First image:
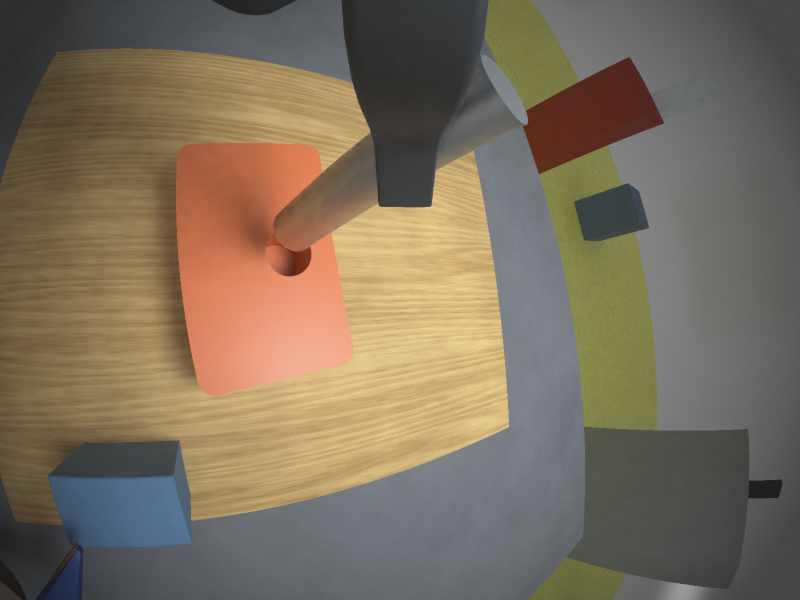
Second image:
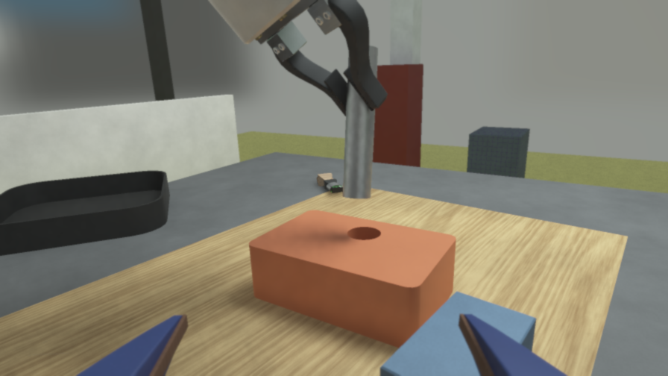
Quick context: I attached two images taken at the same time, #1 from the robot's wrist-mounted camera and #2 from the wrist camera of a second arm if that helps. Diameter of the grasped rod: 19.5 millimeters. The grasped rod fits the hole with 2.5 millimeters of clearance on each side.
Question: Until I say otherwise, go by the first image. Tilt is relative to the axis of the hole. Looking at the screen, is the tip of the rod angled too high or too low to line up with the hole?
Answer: Too low

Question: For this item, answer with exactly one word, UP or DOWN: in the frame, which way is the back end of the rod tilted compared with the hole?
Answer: UP

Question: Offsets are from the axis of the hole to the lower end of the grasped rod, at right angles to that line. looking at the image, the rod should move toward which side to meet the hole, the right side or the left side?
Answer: the right side

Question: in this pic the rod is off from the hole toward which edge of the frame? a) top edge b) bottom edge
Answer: a

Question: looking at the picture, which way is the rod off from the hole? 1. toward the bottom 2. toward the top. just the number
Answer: 2

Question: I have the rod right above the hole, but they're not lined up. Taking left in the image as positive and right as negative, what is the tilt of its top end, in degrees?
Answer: -9.7°

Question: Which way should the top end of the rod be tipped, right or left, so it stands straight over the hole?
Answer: It should be tipped left.

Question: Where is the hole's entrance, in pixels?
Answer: (288, 252)

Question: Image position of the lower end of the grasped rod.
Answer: (294, 229)

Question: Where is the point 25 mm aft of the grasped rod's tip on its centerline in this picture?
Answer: (325, 205)

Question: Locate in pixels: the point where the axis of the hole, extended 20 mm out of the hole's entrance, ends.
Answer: (300, 240)

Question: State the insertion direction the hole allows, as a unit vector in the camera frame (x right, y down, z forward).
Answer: [-0.56, 0.14, 0.81]

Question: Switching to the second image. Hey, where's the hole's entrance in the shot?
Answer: (364, 233)

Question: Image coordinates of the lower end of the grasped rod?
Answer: (356, 196)

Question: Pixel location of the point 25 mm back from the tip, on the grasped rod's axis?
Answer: (358, 160)

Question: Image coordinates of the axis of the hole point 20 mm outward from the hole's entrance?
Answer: (363, 206)

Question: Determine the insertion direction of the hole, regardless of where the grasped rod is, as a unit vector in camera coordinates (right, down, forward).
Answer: [0.03, 0.96, 0.29]

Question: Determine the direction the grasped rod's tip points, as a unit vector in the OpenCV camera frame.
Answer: [-0.04, 0.99, 0.12]

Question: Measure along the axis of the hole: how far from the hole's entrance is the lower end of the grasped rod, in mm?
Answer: 28.7 mm

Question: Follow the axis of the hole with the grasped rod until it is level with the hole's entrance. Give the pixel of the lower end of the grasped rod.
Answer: (357, 235)

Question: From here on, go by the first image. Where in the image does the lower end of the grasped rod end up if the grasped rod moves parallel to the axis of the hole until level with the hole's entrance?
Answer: (277, 248)

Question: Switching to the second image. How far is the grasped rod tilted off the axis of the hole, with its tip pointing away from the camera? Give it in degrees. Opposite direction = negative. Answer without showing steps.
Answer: -10.0

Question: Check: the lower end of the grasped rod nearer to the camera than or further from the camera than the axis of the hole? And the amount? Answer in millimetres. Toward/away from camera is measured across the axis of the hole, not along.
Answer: nearer, 3.6 mm

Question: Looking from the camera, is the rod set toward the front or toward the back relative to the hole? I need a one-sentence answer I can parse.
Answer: It is set toward the front.
